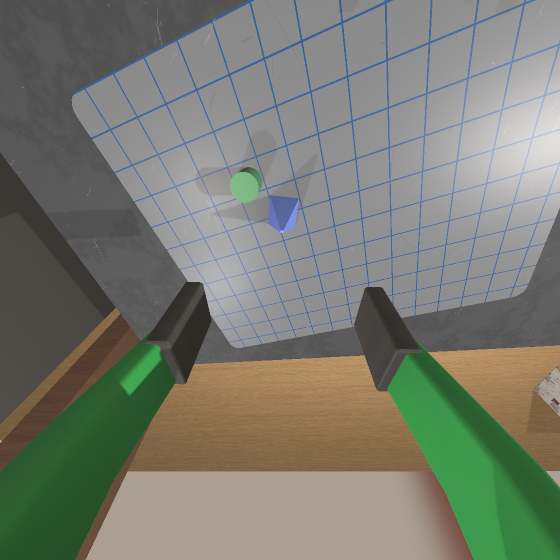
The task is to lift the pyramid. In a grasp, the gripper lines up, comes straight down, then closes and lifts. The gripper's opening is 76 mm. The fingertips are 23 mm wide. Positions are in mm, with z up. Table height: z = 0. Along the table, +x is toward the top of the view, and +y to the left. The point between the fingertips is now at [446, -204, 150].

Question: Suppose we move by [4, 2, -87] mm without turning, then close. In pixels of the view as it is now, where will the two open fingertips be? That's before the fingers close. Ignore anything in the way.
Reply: [237, 230] and [328, 232]

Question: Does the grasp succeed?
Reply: No.

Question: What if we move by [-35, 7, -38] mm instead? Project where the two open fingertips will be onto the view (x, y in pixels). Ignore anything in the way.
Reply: [223, 304] and [325, 307]

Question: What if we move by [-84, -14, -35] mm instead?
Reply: [255, 350] and [343, 353]

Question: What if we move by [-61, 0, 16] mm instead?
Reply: [219, 396] and [344, 400]

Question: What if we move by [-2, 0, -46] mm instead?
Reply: [229, 261] and [339, 264]

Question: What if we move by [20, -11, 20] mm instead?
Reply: [210, 296] and [416, 302]

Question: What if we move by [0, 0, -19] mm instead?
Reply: [218, 281] and [349, 284]

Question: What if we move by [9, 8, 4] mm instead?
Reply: [184, 293] and [348, 297]

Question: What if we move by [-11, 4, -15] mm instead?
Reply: [211, 300] and [340, 303]
